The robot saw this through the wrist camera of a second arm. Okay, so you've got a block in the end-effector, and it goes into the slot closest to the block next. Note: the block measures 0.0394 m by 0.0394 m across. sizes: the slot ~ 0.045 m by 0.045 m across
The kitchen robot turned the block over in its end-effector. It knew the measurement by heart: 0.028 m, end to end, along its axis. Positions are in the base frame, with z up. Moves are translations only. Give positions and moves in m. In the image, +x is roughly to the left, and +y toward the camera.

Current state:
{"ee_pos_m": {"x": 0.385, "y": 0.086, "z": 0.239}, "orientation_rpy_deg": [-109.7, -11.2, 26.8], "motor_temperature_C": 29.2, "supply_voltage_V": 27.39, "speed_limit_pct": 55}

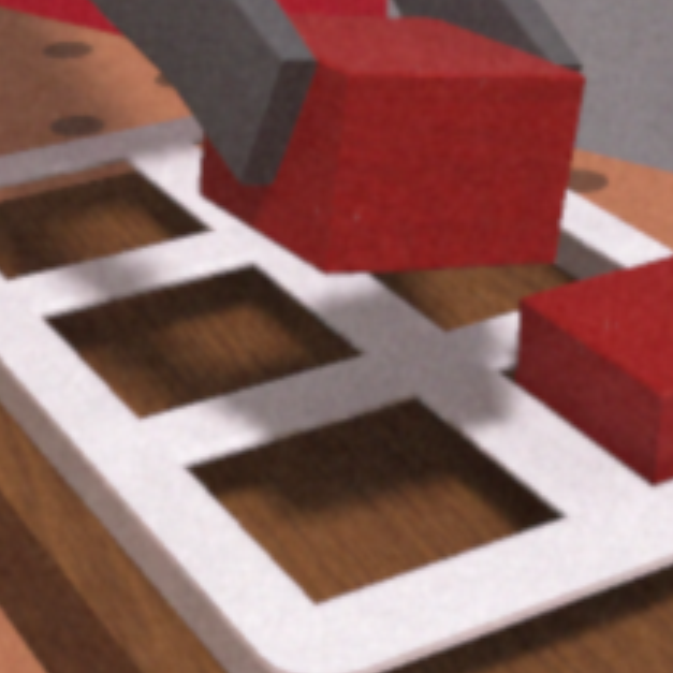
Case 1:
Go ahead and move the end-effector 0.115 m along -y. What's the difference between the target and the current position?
{"x": 0.000, "y": -0.115, "z": 0.000}

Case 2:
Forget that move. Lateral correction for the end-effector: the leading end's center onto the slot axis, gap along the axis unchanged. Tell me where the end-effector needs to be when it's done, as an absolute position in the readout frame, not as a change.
{"x": 0.386, "y": 0.094, "z": 0.239}

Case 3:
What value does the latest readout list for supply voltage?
27.39 V
